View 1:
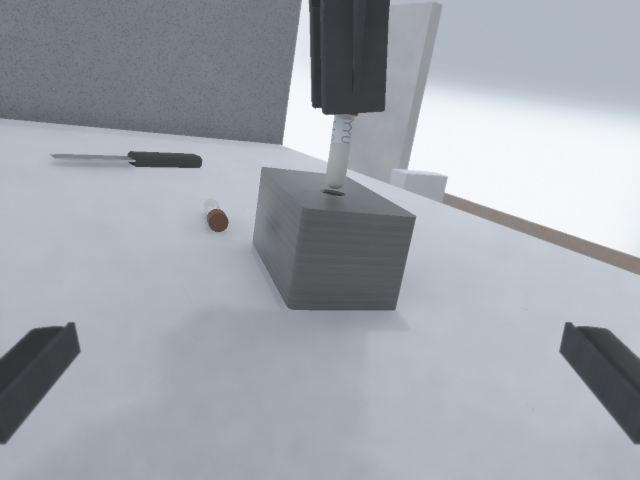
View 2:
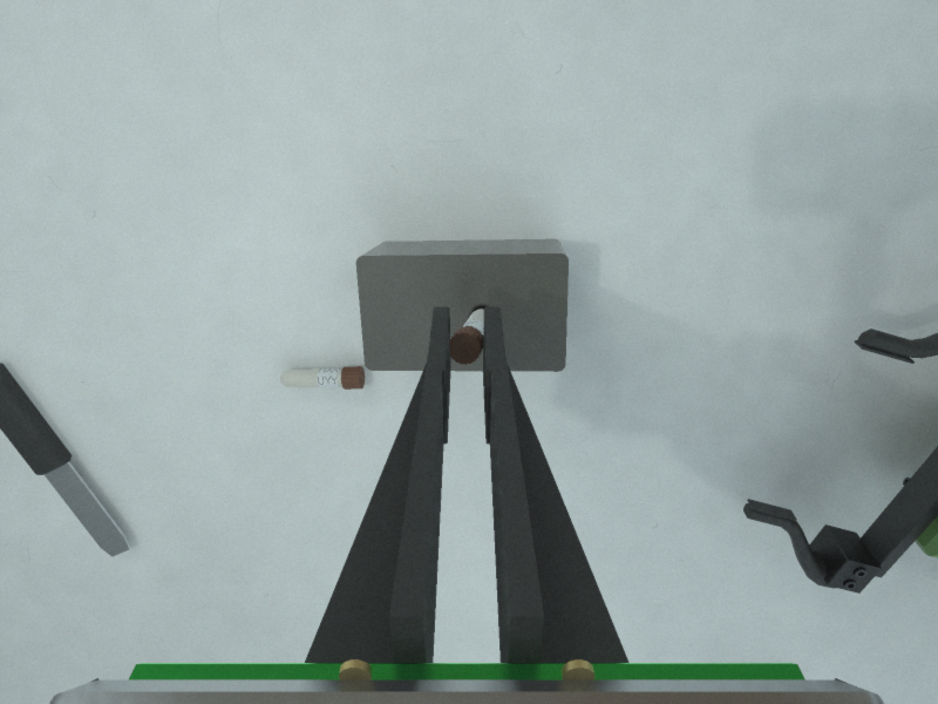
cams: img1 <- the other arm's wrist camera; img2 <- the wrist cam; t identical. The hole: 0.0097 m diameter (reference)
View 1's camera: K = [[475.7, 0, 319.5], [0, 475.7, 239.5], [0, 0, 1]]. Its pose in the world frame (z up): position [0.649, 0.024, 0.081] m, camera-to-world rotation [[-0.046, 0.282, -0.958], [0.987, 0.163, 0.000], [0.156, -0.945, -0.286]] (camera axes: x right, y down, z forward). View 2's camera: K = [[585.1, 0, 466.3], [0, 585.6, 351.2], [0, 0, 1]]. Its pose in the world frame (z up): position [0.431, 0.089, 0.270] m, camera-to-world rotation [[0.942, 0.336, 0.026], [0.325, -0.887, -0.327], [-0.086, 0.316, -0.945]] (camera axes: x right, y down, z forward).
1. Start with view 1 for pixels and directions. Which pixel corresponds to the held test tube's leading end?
[334, 188]
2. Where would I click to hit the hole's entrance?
[332, 192]
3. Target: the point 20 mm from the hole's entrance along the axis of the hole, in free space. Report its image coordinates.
[340, 147]
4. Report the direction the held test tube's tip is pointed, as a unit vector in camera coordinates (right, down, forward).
[-0.14, 0.97, 0.20]
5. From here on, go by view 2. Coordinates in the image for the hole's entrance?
[482, 317]
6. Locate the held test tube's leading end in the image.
[482, 317]
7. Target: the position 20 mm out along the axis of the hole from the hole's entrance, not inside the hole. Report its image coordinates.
[479, 331]
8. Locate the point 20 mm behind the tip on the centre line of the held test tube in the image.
[474, 331]
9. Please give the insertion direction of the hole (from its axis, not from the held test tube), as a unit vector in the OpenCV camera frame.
[0.09, -0.32, 0.94]
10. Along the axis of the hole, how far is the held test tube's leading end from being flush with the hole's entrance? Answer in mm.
2 mm
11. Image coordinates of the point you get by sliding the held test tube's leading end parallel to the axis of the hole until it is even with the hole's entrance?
[482, 316]
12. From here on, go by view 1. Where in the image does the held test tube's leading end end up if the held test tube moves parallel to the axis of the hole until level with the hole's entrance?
[333, 192]
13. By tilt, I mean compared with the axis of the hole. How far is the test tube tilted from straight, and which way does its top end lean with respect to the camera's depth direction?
5 degrees, top end away from the camera
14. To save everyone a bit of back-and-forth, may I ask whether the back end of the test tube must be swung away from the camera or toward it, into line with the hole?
Toward
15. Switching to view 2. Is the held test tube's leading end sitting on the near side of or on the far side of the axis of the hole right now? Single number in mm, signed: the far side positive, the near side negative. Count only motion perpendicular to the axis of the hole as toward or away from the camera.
0
